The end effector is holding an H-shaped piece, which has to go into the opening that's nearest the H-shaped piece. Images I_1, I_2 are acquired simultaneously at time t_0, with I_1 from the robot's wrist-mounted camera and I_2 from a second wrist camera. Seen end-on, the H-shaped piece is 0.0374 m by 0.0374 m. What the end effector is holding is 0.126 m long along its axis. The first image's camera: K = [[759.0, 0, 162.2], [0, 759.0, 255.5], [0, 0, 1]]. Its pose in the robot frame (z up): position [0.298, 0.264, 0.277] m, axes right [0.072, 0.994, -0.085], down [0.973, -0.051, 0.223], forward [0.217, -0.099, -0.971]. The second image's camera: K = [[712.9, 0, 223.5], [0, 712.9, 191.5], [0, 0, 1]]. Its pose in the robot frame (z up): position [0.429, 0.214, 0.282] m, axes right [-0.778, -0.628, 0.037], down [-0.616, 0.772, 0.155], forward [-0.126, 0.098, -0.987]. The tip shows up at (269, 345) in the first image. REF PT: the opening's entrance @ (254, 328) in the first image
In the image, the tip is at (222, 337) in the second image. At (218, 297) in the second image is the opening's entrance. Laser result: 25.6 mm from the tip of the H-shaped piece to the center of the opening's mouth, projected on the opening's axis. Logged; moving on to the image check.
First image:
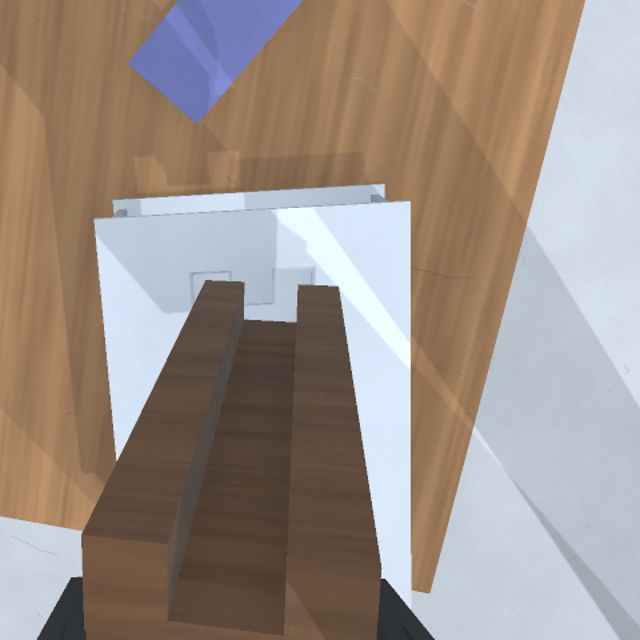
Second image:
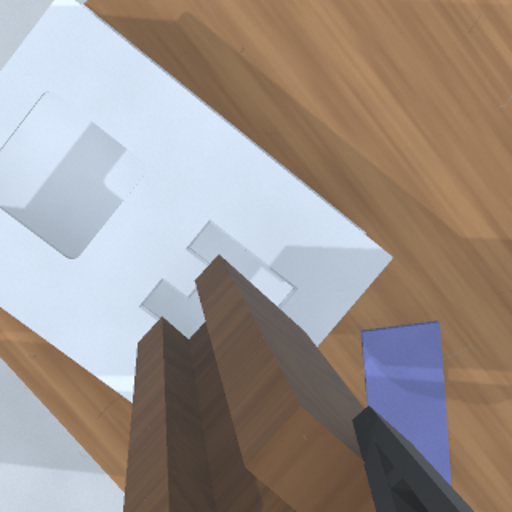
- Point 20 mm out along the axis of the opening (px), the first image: (256, 350)
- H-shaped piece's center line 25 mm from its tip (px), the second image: (230, 362)
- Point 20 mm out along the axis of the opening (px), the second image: (220, 316)
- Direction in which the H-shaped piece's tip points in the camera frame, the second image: [-0.10, -0.08, 0.99]
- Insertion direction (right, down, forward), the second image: [-0.04, -0.16, 0.99]
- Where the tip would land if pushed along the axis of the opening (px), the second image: (219, 311)
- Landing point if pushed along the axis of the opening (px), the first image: (265, 318)

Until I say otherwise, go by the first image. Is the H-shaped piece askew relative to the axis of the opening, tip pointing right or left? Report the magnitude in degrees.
6° right

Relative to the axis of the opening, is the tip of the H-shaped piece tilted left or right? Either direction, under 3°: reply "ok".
Right

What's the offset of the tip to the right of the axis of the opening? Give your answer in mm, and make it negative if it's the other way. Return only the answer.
3.8

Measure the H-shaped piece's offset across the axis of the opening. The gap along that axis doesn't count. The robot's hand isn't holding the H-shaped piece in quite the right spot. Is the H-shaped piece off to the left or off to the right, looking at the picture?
It's off to the right.

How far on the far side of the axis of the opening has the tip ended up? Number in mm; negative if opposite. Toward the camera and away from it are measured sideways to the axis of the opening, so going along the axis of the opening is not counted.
-3.1

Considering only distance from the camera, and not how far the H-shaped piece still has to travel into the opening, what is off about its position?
It is too close to the camera
